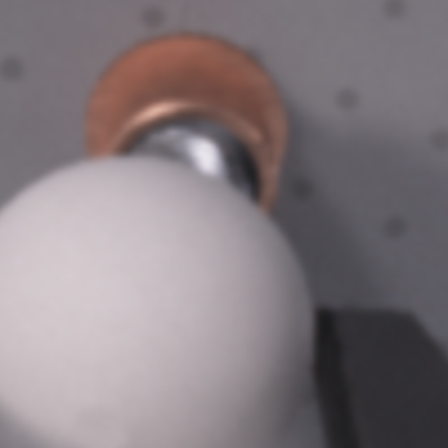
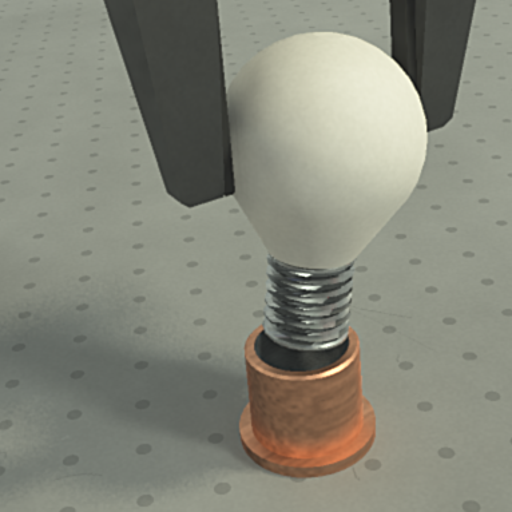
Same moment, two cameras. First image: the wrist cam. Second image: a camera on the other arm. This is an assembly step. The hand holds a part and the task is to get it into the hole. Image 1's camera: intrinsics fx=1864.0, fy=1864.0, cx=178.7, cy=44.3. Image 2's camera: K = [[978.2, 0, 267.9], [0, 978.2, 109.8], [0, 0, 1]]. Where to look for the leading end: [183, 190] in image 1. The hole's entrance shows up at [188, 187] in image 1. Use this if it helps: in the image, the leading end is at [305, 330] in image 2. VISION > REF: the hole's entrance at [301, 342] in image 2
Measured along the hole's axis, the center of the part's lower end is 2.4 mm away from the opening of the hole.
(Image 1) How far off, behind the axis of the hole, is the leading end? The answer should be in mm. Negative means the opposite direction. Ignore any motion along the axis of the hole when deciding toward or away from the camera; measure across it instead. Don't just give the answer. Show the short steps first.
Image 1: leading end at [183, 190], hole at [188, 187]
Image 2: leading end at [305, 330], hole at [301, 342]
Let g be the gap along the axis, d the offset away from image 1's camera, and s the offset to the right in image 1
s ≈ -0.5 mm
In image 1 it looks 0.3 mm out along the axis: 0.4 g + 0.92 d = 0.3
In image 2 it looks 1.8 mm out along the axis: 0.83 g + 0.46 d - 0.31 s = 1.8
Solving: g = 2.4 mm, d = -0.7 mm
So: -0.7
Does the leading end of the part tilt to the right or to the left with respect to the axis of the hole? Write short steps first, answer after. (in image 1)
Leading end at [183, 190]
30 mm back along its center line: [136, 326]
If it were straight, that would be at [190, 328]
The difference has a component of 53.8 px to the left
At about 11.47 px/mm, that's 53.8 / 11.47 = 4.7 mm
Its back end leans asin(4.7 / 30) = 9° that way, so its leading end points to the right
So: right
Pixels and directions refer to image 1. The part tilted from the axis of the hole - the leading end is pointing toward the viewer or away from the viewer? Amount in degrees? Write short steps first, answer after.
Leading end at [183, 190]
30 mm back along its center line: [136, 326]
If it were straight, that would be at [190, 328]
The difference has a component of 2.4 px toward the viewer
At about 10.28 px/mm, that's 2.4 / 10.28 = 0.2 mm
Its back end leans asin(0.2 / 30) = 0° that way
So: 0 degrees
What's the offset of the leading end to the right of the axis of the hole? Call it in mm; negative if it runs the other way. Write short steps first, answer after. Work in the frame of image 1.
Leading end at [183, 190], hole at [188, 187]
Gap along the axis ≈ 2.4 mm
Pushed straight in, it lands at [183, 181]
Its miss has a component of 4.6 px to the left
Scale that way ≈ 9.66 px/mm
Offset = 4.6 / 9.66 = 0.5 mm
So: -0.5
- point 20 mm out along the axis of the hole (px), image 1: [192, 272]
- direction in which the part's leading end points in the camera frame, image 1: [0.14, -0.32, 0.94]
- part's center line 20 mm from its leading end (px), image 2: [314, 213]
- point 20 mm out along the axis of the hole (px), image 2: [293, 231]
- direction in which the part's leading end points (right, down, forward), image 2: [-0.06, 0.96, 0.27]
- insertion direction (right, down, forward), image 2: [0.07, 0.93, 0.35]
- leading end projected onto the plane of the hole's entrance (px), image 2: [306, 343]
